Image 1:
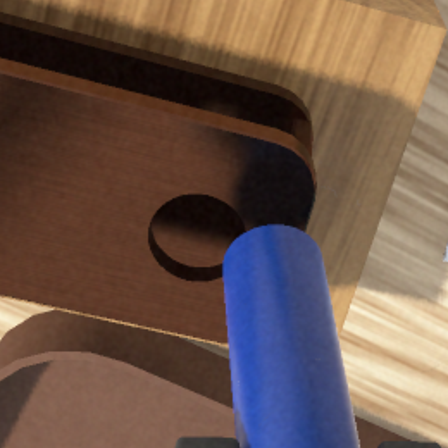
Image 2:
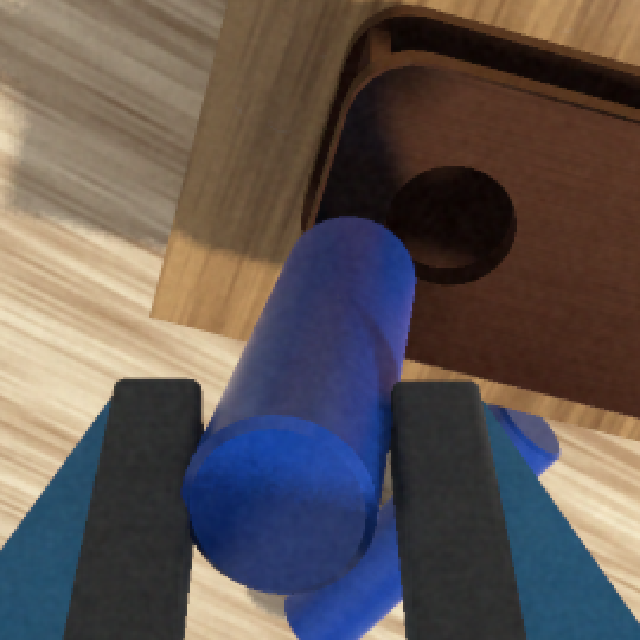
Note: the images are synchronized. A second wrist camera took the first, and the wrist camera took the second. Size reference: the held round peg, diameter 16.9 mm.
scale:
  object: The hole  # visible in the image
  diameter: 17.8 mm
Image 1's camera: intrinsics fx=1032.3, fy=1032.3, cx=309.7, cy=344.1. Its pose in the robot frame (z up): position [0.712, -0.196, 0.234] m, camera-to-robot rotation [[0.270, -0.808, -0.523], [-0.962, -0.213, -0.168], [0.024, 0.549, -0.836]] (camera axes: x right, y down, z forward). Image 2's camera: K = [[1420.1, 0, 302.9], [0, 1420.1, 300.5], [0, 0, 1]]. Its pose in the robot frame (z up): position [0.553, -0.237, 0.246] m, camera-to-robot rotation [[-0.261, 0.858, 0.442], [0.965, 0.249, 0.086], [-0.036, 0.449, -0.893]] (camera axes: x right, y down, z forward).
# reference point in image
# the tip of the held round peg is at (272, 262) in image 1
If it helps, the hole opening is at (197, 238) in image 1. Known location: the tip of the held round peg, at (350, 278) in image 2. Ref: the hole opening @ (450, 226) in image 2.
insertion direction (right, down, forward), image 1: [-0.02, -0.55, 0.84]
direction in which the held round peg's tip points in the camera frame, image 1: [-0.11, -0.66, 0.74]
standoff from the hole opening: 12.6 mm
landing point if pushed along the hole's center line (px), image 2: (350, 238)
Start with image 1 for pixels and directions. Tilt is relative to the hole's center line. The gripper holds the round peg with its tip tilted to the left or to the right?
The tip is tilted to the left.
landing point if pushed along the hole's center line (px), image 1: (273, 228)
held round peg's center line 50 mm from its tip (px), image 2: (301, 432)
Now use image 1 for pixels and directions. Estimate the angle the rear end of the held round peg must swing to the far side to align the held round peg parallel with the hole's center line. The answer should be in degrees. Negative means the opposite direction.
-8
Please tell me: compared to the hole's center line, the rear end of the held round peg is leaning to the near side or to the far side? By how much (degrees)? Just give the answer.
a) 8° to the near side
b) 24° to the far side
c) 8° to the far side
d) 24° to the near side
c
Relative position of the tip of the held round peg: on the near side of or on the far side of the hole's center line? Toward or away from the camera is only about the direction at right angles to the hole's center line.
near side
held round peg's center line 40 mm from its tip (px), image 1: (296, 435)
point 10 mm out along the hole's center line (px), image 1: (193, 266)
